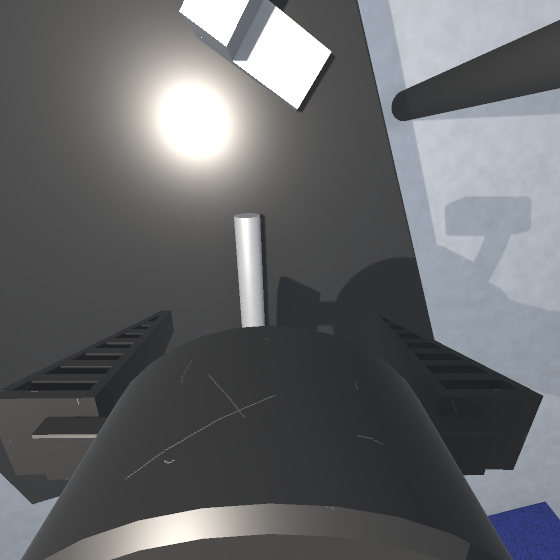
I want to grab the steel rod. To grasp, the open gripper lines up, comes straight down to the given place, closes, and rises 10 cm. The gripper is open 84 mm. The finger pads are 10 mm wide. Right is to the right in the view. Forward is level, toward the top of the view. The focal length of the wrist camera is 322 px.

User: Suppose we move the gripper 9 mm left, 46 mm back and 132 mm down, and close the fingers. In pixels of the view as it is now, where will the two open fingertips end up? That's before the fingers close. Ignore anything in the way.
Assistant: (212, 292) and (309, 293)

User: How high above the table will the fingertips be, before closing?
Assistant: 31 mm

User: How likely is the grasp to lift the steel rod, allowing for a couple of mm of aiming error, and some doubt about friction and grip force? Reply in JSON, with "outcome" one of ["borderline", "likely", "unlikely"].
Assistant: {"outcome": "unlikely"}
